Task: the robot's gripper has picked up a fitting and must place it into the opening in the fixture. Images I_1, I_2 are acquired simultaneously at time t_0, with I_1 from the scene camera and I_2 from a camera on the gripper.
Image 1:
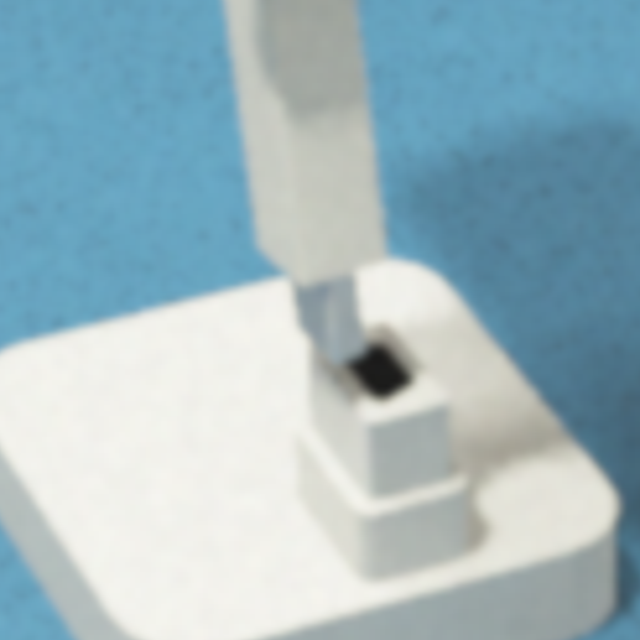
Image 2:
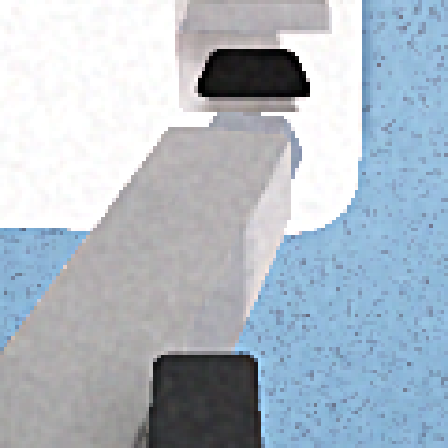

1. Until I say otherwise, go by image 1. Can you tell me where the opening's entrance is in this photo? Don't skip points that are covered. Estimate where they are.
[376, 368]

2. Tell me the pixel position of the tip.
[334, 342]

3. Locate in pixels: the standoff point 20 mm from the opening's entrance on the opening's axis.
[373, 238]

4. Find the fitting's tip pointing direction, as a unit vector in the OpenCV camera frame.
[0.10, 0.83, 0.56]

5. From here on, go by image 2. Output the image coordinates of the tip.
[253, 131]

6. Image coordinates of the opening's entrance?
[253, 73]

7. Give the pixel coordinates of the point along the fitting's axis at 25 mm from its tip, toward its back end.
[199, 226]

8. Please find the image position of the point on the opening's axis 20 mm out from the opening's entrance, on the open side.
[244, 136]

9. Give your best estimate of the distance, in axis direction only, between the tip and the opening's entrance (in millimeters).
6 mm

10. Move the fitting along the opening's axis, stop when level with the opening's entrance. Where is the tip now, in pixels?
[255, 113]

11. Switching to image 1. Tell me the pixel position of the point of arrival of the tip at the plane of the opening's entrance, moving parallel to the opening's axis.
[335, 379]

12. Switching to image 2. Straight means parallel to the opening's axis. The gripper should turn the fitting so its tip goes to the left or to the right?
So the tip goes to the left.

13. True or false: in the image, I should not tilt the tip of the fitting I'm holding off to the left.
False

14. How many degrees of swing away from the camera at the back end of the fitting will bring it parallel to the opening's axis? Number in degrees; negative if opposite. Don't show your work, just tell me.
-3

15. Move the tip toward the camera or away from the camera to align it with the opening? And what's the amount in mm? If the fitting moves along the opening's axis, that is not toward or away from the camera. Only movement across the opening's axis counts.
Toward, 6 mm
